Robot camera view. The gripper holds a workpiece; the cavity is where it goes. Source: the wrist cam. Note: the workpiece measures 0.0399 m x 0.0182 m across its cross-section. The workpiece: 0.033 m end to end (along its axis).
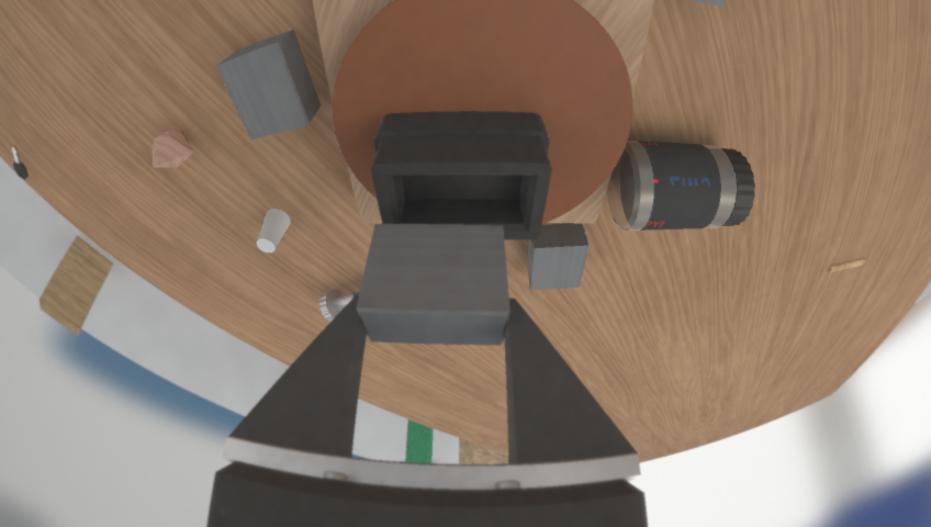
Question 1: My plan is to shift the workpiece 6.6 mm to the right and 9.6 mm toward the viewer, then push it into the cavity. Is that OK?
Yes. It's already straight, so go ahead.

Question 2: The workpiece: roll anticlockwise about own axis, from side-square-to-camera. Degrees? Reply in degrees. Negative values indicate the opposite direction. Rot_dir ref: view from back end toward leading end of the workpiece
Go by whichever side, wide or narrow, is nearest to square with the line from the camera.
5

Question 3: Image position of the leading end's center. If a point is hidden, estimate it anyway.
[439, 242]

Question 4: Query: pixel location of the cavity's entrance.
[461, 204]

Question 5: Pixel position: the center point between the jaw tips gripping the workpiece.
[435, 303]

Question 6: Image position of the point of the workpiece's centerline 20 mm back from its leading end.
[436, 292]

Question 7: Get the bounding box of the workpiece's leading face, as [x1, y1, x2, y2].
[378, 223, 500, 260]

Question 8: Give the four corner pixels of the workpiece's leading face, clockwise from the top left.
[378, 223], [500, 225], [496, 260], [385, 258]

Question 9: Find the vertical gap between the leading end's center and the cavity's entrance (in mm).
8.4

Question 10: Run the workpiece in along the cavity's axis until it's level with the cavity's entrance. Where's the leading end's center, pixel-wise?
[440, 224]

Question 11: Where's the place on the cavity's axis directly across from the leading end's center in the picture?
[461, 222]
